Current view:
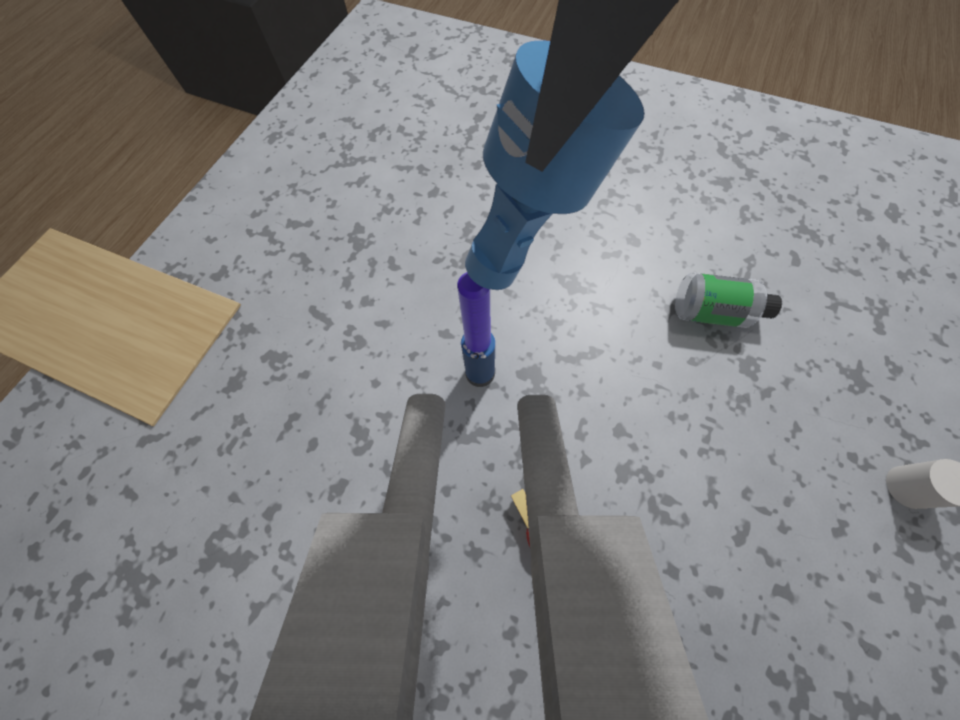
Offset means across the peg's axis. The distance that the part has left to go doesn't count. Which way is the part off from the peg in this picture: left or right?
right
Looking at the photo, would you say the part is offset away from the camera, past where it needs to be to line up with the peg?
Yes
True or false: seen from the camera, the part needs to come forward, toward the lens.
True
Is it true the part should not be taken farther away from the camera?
Yes
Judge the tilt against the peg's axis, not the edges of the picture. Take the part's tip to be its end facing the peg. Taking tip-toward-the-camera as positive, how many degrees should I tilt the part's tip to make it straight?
-7 degrees
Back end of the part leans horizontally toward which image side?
Right
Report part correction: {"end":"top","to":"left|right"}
{"end":"top","to":"left"}
